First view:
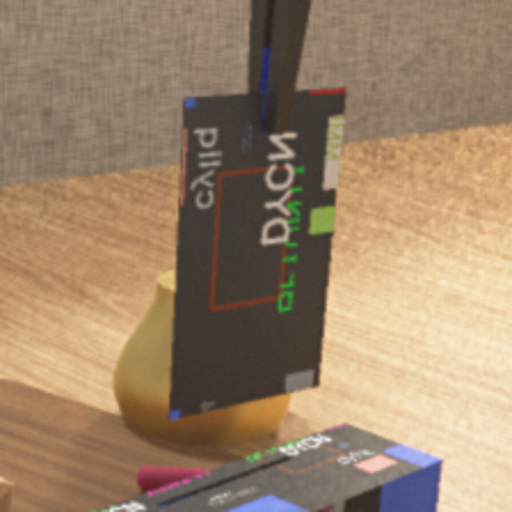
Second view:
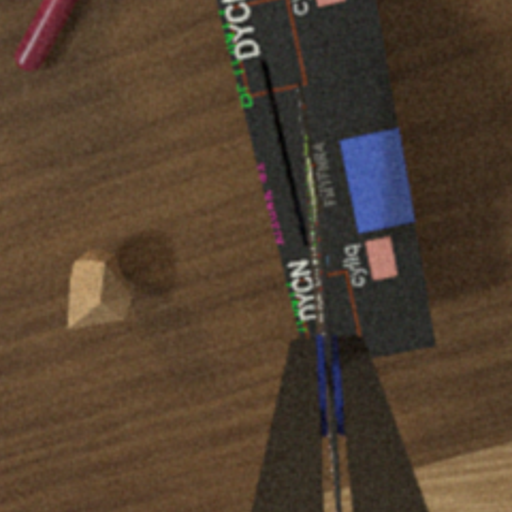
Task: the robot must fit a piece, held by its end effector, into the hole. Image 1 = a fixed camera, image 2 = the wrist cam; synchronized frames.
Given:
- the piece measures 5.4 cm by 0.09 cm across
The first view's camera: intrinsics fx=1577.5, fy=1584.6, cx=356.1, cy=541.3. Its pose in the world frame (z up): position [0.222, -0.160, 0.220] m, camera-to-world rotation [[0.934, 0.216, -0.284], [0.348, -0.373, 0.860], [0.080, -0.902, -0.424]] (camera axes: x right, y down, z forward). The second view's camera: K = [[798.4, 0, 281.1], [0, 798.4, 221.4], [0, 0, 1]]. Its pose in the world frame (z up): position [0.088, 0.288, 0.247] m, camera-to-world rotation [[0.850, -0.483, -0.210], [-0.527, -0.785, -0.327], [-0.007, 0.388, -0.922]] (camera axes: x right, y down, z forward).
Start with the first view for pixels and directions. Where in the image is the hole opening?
(227, 480)
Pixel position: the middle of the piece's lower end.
(246, 402)
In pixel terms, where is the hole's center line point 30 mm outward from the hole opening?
(232, 382)
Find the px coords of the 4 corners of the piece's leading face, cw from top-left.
(172, 418), (313, 386), (315, 387), (174, 419)
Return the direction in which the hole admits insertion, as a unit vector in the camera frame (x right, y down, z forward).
[-0.08, 0.90, 0.42]
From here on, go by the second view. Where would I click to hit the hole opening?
(286, 158)
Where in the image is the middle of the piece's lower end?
(306, 183)
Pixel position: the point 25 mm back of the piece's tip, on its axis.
(311, 223)
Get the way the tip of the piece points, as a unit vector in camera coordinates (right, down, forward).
[-0.01, -0.38, 0.92]
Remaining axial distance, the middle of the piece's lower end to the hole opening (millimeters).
25.4 mm
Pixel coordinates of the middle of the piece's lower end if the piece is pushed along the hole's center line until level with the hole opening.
(304, 151)
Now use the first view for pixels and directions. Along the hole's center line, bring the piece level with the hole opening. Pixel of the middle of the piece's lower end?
(242, 485)
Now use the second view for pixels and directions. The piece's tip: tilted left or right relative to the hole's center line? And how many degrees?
1° left
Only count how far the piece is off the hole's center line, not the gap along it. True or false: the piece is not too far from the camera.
True
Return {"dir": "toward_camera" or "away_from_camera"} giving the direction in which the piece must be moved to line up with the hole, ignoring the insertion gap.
{"dir": "away_from_camera"}
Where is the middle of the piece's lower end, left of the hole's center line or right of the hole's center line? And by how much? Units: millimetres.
5.1 mm right
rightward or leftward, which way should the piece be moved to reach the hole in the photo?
leftward
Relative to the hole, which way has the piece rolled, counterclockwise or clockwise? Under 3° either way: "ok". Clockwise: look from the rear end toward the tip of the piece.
Clockwise
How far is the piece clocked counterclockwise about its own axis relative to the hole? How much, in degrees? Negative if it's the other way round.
-8
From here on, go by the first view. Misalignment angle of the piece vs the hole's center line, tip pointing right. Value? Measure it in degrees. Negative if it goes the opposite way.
-1
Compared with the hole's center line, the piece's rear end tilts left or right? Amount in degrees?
1° right
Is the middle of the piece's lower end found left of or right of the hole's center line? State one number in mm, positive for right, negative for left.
+4.3
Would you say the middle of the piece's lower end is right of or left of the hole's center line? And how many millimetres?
4.3 mm right
